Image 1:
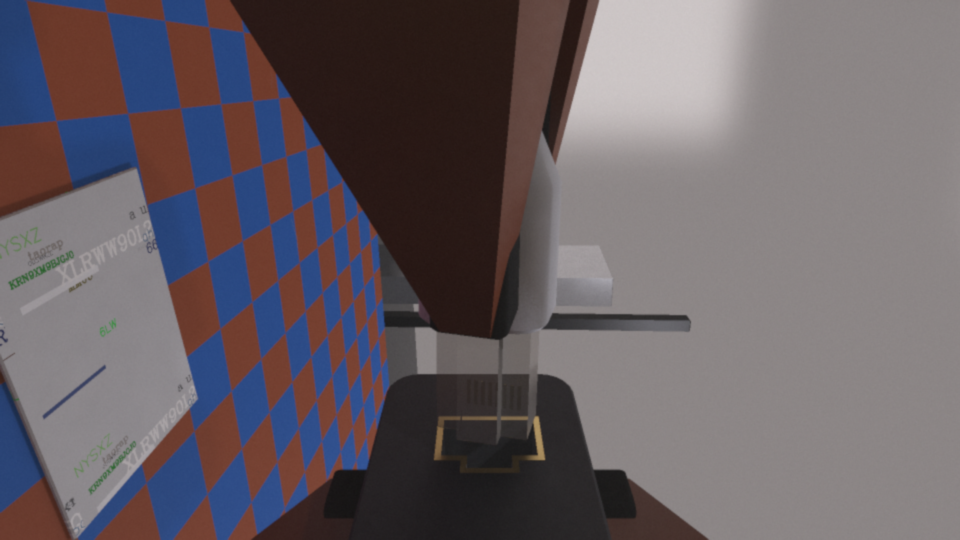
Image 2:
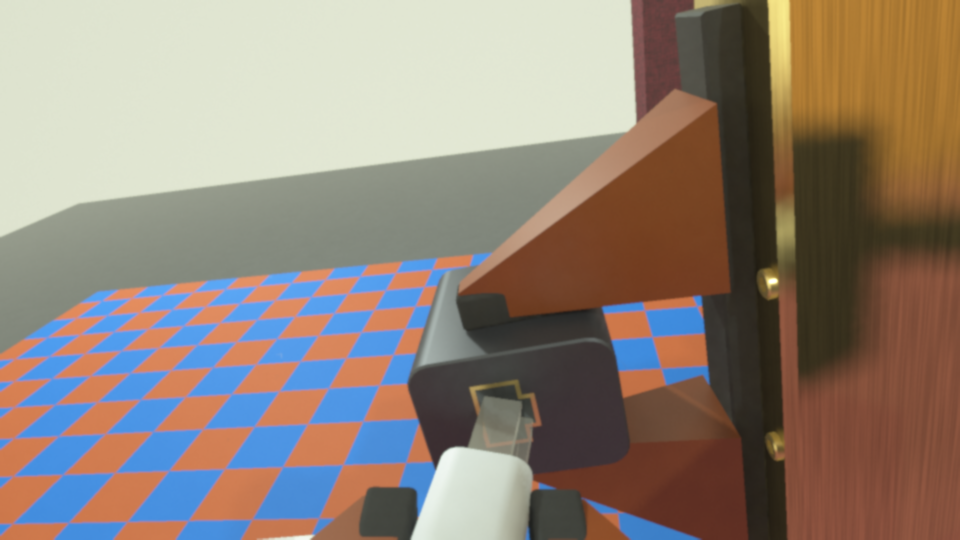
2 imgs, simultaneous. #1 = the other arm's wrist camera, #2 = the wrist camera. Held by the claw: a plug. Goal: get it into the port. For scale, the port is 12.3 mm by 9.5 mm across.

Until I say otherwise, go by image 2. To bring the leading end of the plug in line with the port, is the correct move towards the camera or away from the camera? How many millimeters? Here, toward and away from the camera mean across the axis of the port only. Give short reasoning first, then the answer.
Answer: Image 2: leading end at [501, 424], port at [501, 414]
Image 1: leading end at [487, 421], port at [489, 437]
Let g be the gap along the axis, d the offset away from image 2's camera, and s the offset to the right in image 2
s ≈ 0.1 mm
In image 2 it looks 1.7 mm out along the axis: 0.61 g + 0.79 d = 1.7
In image 1 it looks -0.2 mm across the axis (right is positive): -0.97 d - 0.23 s = -0.2
Solving: g = 2.6 mm, d = 0.2 mm
So: 0.2 mm towards
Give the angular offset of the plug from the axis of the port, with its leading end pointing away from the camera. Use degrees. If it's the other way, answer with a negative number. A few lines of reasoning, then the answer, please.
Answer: Leading end at [501, 424]
20 mm back along its center line: [479, 512]
If it were straight, that would be at [497, 512]
The difference has a component of 2.1 px away from the camera
At about 5.07 px/mm, that's 2.1 / 5.07 = 0.4 mm
Its rear end leans asin(0.4 / 20) = 1° that way, so its leading end points towards the camera
So: -1
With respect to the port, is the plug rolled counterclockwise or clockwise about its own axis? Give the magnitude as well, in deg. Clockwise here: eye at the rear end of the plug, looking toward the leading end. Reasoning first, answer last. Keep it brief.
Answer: Across its leading end, its midline runs from [477, 420] to [526, 428]
Matched to the port, that would run from [478, 425] to [525, 423]
So it's rolled about 15° clockwise
So: 15 deg clockwise
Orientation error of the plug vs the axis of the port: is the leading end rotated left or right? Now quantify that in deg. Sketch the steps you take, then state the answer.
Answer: Leading end at [501, 424]
20 mm back along its center line: [479, 512]
If it were straight, that would be at [497, 512]
The difference has a component of 18.2 px left
At about 6.81 px/mm, that's 18.2 / 6.81 = 2.7 mm
Its rear end leans asin(2.7 / 20) = 8° that way, so its leading end points right
So: 8 deg right
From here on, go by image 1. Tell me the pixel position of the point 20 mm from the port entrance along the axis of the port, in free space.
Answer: [490, 299]
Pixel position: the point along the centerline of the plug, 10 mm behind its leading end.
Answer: [488, 350]
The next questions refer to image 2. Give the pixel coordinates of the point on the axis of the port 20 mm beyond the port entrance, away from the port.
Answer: [497, 498]
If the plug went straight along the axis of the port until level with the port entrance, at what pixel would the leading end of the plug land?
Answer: [502, 415]
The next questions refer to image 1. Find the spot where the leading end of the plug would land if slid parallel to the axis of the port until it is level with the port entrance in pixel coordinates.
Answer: [487, 437]
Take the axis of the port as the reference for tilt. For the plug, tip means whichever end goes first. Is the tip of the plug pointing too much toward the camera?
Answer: Yes
